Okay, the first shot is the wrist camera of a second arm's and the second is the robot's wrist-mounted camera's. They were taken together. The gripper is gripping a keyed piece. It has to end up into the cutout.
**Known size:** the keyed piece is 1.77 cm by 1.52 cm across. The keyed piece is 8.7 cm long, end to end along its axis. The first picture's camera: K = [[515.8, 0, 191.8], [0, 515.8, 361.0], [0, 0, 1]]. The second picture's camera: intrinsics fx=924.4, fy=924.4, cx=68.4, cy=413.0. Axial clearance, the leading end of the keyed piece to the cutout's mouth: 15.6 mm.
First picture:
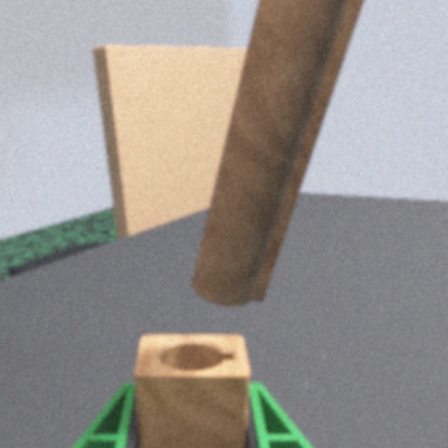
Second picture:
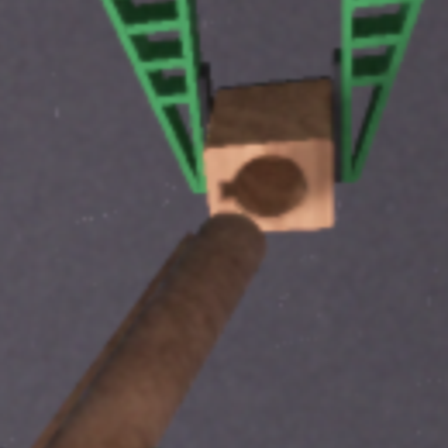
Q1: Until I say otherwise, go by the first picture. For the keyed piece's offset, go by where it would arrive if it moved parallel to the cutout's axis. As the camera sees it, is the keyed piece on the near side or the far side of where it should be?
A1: the far side
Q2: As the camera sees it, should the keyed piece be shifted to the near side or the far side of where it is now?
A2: the near side
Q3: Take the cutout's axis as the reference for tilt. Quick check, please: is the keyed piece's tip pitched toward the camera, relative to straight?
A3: No
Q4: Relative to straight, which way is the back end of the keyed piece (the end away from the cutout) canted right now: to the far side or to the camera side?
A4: Camera side
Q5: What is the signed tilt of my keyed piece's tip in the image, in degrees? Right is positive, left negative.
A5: -12.5°
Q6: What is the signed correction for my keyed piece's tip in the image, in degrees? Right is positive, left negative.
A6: 12.5°
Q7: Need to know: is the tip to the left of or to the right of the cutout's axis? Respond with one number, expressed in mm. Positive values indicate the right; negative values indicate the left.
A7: +7
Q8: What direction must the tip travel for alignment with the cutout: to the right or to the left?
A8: left
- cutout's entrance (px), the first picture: (192, 354)
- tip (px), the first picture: (221, 291)
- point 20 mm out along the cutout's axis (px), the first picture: (192, 277)
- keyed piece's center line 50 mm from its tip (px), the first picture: (287, 55)
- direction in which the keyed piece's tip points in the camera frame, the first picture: [-0.21, 0.79, 0.57]
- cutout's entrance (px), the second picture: (269, 189)
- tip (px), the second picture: (232, 242)
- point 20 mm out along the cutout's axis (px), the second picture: (264, 242)
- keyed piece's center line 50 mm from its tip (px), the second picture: (147, 376)
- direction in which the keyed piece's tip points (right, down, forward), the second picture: [0.42, -0.60, 0.68]
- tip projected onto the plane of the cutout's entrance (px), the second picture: (238, 202)
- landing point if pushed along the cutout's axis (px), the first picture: (219, 349)
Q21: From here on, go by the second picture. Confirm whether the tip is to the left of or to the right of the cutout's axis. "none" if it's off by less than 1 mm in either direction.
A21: left
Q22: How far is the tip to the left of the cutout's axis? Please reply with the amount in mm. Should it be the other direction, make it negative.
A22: +6
